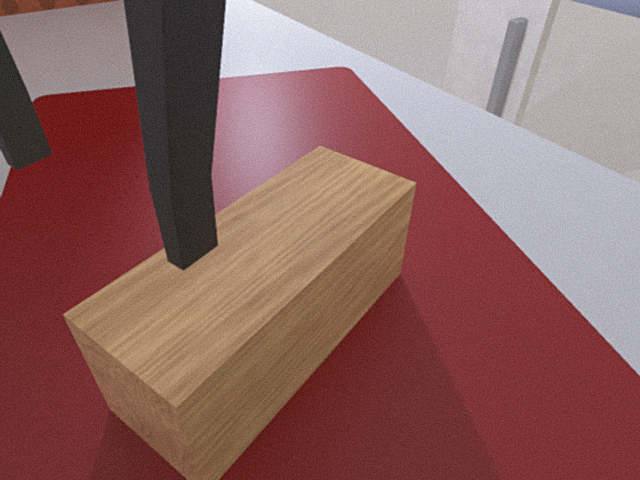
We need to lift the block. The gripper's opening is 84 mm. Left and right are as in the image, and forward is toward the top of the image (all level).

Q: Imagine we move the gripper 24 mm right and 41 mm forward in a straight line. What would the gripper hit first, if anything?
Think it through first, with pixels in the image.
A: Path of the gripper's tip: (102, 200) to (195, 143)
Height above the table: 85 mm to 85 mm
Nothing is in the way.
Answer: Nothing
